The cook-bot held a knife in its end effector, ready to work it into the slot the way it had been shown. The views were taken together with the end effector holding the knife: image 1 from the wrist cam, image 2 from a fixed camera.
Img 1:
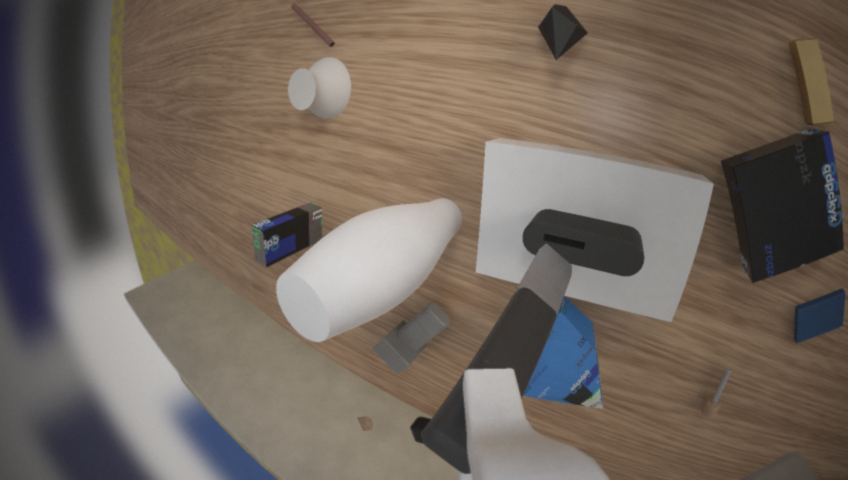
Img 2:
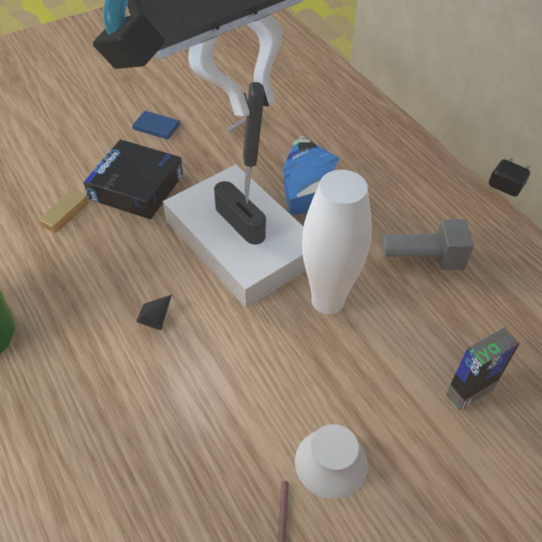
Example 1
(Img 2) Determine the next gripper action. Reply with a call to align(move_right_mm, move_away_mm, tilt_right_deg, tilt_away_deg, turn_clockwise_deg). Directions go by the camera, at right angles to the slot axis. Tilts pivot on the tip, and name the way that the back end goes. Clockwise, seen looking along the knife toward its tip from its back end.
align(-1.7, -1.1, -5, -2, -31)

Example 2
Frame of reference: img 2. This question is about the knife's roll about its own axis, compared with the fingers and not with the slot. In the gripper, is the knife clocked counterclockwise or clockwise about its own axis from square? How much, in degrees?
30.9° clockwise
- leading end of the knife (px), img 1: (558, 255)
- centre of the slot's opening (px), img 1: (563, 241)
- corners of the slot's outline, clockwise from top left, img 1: (543, 233), (585, 242), (583, 249), (542, 240)
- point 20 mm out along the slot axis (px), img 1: (557, 256)
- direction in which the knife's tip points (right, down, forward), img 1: [0.52, -0.42, 0.75]
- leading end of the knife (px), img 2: (245, 197)
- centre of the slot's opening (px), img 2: (244, 209)
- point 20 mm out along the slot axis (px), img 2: (243, 193)
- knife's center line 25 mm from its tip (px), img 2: (248, 176)
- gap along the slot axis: 13.7 mm
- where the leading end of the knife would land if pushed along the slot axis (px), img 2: (246, 208)
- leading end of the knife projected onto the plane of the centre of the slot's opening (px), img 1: (563, 245)
